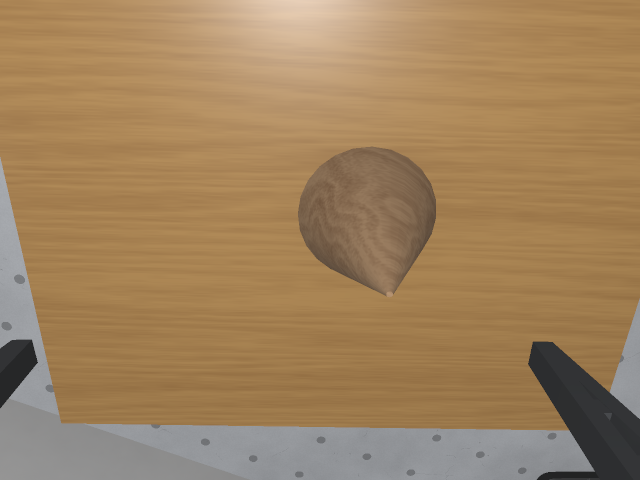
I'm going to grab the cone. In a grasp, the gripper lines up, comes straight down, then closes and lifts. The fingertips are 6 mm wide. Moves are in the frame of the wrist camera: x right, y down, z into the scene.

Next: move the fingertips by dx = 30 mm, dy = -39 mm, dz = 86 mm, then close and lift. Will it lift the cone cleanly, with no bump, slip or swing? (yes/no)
no

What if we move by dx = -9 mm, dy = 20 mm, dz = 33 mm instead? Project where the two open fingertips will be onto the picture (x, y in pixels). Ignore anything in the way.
(73, 396) and (447, 397)

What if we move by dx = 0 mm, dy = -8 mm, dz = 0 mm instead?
(34, 312) and (530, 315)

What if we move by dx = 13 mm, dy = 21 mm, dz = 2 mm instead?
(102, 449) and (585, 450)
